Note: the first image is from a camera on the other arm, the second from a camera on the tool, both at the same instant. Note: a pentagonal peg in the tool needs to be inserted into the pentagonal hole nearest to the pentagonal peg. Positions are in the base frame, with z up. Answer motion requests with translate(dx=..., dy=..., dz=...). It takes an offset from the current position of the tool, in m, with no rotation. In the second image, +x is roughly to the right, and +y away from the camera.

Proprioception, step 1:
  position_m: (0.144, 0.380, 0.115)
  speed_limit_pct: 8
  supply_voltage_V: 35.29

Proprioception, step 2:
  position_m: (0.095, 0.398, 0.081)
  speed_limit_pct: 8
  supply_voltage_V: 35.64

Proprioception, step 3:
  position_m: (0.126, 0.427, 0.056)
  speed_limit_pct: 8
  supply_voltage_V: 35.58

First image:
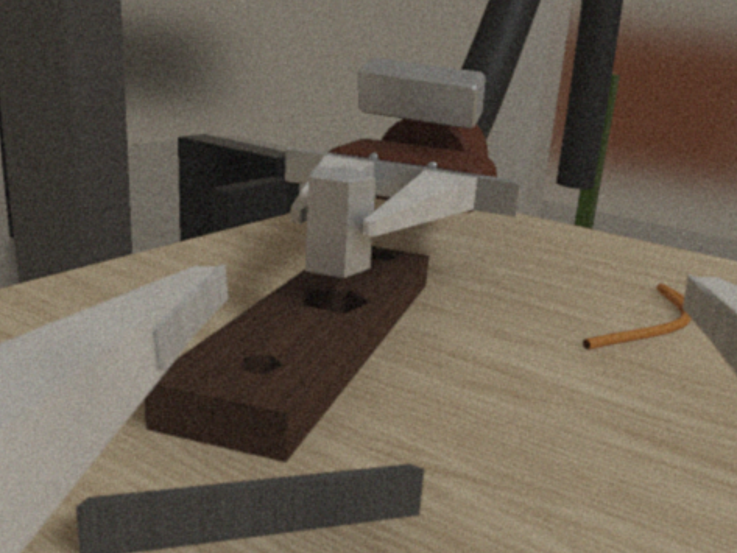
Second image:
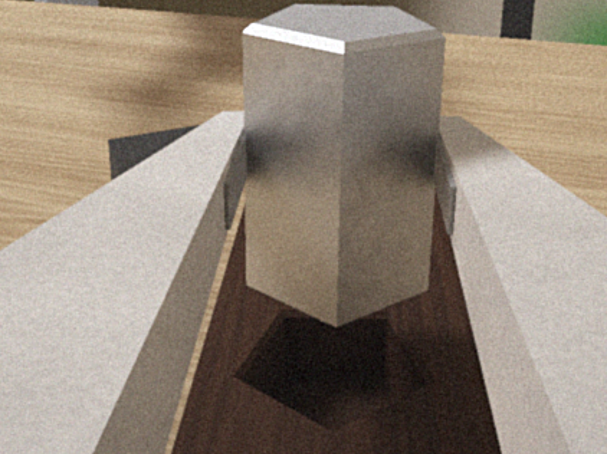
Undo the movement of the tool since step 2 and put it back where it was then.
translate(dx=-0.031, dy=-0.029, dz=0.025)

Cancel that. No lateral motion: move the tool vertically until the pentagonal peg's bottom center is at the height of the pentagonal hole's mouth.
translate(dx=0.000, dy=0.000, dz=-0.015)

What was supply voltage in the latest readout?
35.58 V
